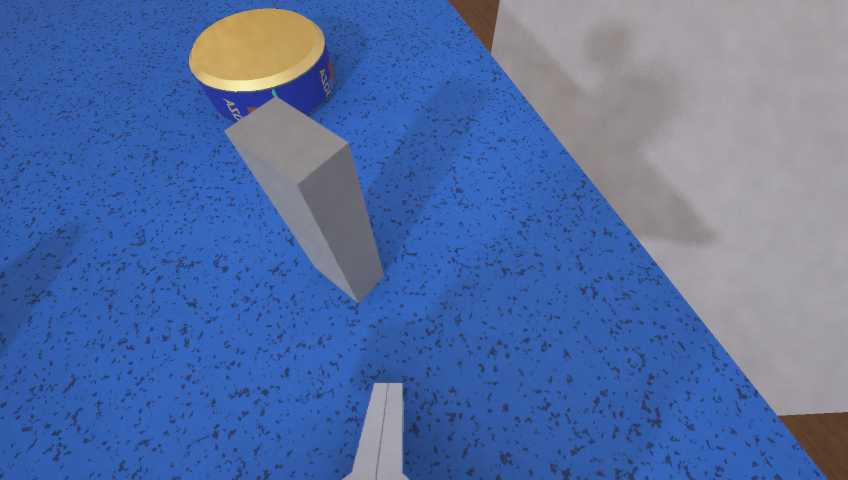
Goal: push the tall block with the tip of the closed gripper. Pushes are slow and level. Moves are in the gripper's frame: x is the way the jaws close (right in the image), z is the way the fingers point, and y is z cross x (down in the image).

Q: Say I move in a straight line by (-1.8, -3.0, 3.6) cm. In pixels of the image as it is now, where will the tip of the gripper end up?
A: (356, 289)

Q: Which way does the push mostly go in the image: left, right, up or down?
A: up

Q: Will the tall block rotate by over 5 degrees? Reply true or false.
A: false

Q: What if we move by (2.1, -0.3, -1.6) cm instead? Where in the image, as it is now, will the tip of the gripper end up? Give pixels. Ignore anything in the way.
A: (440, 422)
